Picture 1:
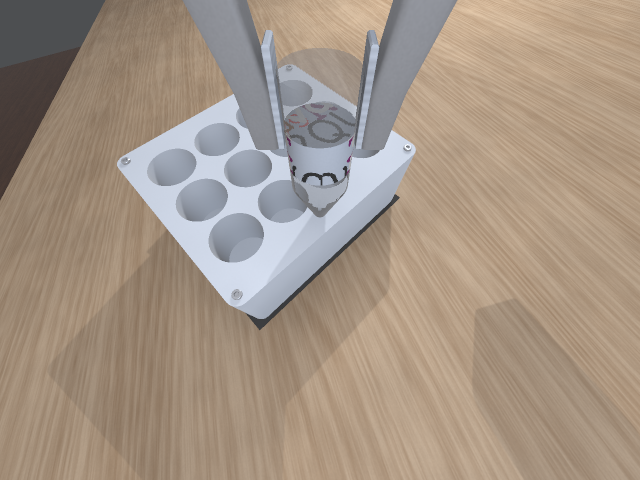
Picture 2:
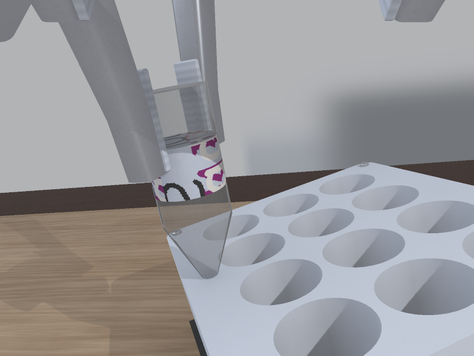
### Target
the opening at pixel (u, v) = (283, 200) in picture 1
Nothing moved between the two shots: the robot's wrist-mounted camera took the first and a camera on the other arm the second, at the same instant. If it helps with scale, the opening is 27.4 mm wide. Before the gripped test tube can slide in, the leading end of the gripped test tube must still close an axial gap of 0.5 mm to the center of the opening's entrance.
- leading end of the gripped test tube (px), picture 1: (320,212)
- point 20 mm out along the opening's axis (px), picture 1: (277,176)
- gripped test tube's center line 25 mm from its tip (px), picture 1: (320,177)
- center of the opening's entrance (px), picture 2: (251,248)
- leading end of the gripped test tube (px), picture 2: (209,274)
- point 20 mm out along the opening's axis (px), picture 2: (237,202)
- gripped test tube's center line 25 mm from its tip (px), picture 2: (195,211)
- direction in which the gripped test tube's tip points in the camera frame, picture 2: [0.17, 0.94, 0.29]
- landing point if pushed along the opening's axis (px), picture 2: (210,275)
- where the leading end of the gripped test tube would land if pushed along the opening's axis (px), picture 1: (319,213)

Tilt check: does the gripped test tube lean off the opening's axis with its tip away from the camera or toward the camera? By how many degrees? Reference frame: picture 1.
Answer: toward, 6 degrees

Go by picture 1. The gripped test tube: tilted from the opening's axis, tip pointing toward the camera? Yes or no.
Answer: yes

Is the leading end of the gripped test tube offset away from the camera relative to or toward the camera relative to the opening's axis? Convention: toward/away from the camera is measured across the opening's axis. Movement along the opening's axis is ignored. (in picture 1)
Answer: toward

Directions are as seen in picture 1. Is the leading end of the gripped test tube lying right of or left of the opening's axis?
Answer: right

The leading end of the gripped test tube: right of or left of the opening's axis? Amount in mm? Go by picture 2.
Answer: left, 18 mm

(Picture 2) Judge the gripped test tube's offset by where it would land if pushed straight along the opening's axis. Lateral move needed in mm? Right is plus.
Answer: 18 mm
